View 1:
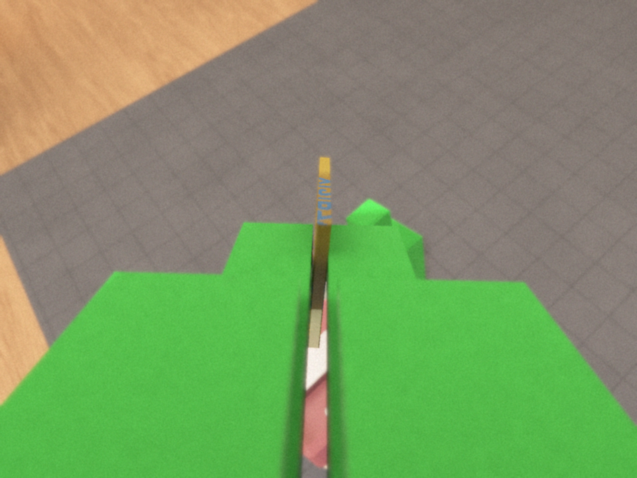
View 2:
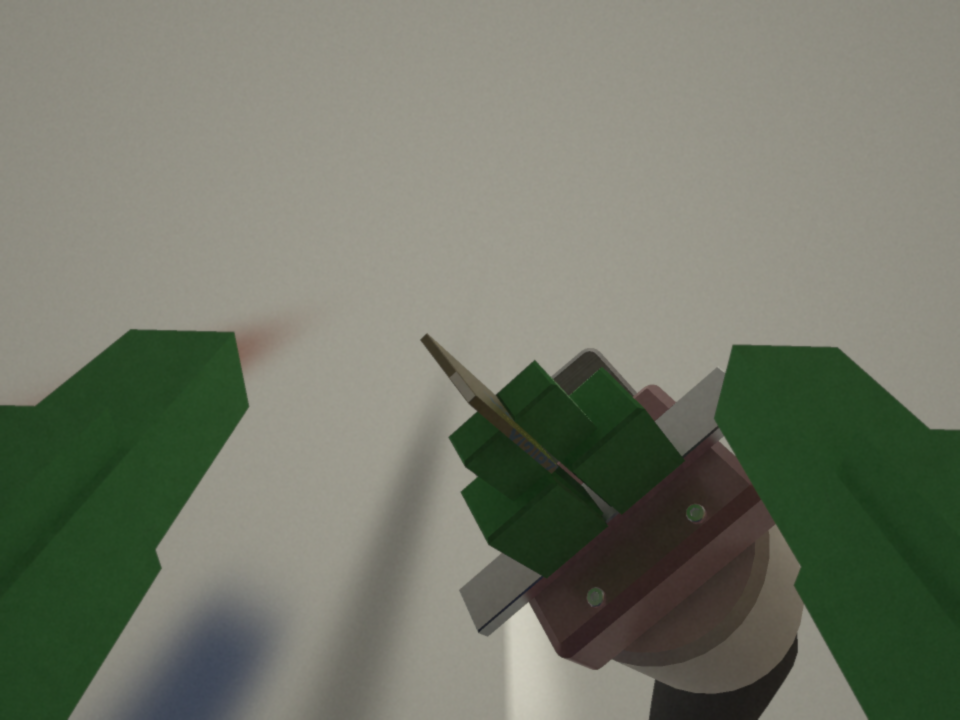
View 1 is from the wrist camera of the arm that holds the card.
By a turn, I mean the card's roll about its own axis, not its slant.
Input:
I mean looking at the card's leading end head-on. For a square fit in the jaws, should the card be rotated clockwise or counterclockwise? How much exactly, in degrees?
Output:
3 deg clockwise
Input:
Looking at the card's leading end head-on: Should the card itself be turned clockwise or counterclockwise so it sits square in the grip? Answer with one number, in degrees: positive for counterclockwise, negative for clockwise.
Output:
-3
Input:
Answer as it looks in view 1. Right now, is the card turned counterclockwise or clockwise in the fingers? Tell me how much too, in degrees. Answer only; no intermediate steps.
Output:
3 deg clockwise
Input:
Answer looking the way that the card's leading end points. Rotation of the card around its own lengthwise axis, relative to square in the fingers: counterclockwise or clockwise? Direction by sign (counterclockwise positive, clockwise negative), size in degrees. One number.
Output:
-3
